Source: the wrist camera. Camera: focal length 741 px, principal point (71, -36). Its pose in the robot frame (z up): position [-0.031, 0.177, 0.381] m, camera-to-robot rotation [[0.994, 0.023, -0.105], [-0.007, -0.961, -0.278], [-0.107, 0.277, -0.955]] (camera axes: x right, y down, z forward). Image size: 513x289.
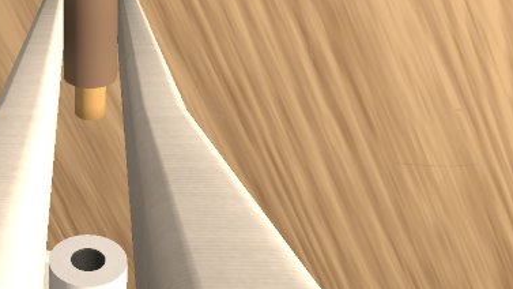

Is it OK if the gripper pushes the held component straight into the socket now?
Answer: Yes. It's lined up and straight, so guide it straight in.
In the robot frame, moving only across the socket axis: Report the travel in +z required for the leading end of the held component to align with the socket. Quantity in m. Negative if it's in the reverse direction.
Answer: 0.000
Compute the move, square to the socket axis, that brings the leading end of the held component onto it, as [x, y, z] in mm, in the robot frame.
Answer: [-0.2, 0.0, 0.1]
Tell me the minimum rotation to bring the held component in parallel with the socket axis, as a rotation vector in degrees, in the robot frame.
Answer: [0, 0, 0]
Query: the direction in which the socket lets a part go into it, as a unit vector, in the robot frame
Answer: [-0.01, -1.00, 0.00]
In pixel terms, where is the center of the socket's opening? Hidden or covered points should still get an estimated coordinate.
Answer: (88, 259)
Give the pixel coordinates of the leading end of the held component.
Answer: (90, 113)
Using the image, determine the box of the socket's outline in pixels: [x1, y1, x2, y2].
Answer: [72, 249, 103, 270]
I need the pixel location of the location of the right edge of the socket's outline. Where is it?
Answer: (104, 259)
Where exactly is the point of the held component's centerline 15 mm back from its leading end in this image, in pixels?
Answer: (90, 51)
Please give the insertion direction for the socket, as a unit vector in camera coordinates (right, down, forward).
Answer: [0.00, 0.96, 0.28]
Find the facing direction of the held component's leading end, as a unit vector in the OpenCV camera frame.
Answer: [0.00, 0.96, 0.28]
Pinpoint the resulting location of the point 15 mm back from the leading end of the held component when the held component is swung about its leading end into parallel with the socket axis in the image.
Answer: (90, 51)
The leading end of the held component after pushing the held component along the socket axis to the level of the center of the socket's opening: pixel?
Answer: (89, 259)
